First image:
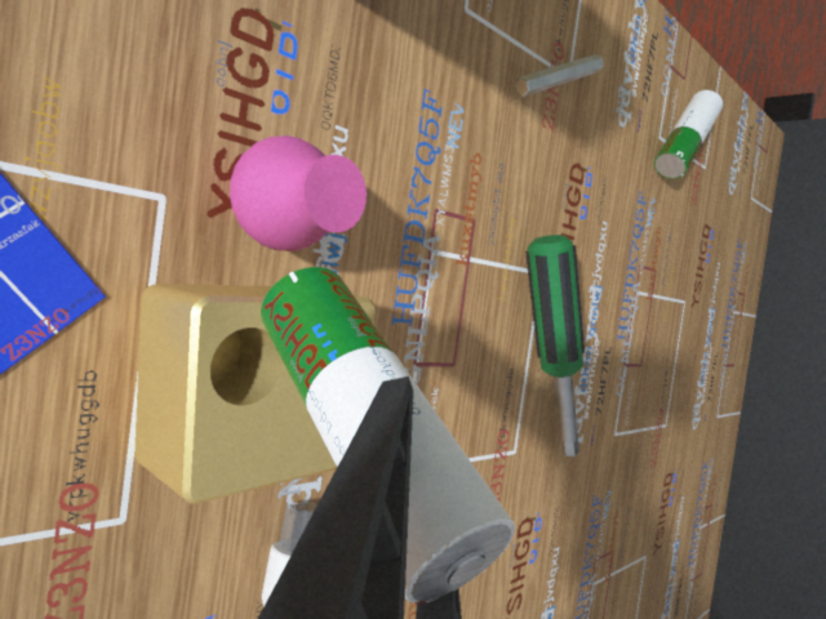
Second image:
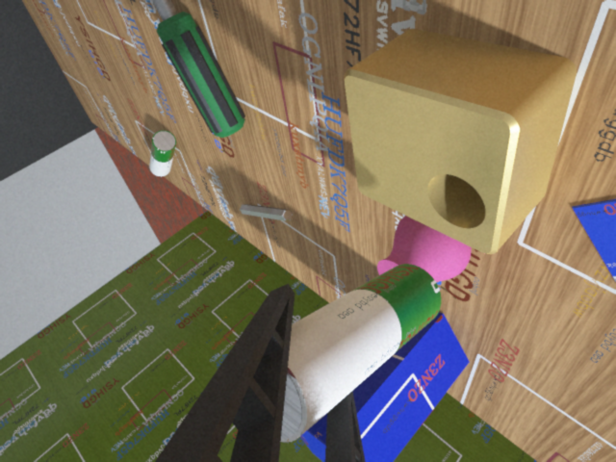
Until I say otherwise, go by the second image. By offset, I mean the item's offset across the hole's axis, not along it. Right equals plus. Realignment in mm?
-10.3 mm

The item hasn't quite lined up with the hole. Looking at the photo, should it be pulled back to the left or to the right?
It should be pulled back to the left.

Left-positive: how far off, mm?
-10.3 mm

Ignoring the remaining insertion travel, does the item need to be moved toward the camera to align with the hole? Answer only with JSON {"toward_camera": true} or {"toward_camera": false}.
{"toward_camera": true}

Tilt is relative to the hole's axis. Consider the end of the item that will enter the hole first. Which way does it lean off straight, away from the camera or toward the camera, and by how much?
Away from the camera, 30.3°

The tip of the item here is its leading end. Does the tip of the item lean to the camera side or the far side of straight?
It leans to the far side, by 30.3°.
